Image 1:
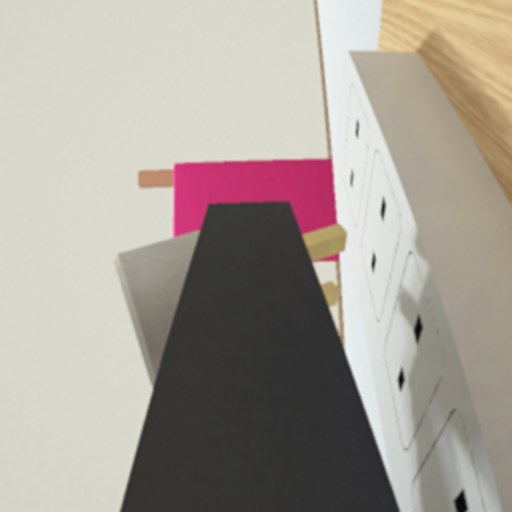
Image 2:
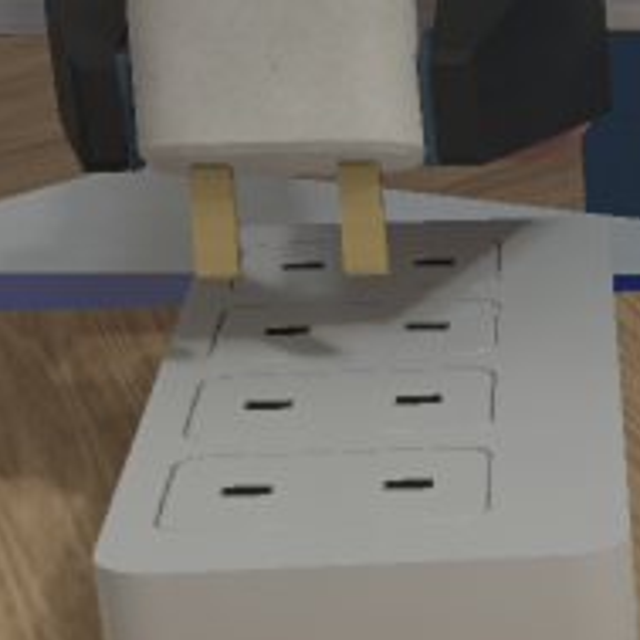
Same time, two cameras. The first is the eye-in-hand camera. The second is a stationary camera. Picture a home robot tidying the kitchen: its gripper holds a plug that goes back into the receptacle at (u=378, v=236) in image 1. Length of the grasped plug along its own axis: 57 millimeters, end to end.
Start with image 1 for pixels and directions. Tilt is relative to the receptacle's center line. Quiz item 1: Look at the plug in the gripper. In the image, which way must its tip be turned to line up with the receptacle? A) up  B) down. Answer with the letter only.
B
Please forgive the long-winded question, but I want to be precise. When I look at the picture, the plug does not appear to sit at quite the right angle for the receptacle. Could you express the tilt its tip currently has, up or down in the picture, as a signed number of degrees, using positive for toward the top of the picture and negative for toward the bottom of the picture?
+15°
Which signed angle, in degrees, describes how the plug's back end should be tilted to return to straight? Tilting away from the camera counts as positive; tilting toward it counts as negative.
+15°
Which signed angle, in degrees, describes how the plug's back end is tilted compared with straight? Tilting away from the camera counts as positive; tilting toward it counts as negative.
-15°
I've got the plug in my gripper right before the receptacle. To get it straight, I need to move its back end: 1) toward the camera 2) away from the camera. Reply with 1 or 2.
2
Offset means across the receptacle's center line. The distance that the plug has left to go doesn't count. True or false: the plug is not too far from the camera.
True
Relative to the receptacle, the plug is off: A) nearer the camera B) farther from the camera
A
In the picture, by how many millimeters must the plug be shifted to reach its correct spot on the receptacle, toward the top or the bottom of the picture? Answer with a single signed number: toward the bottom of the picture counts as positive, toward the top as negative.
-7.9 mm
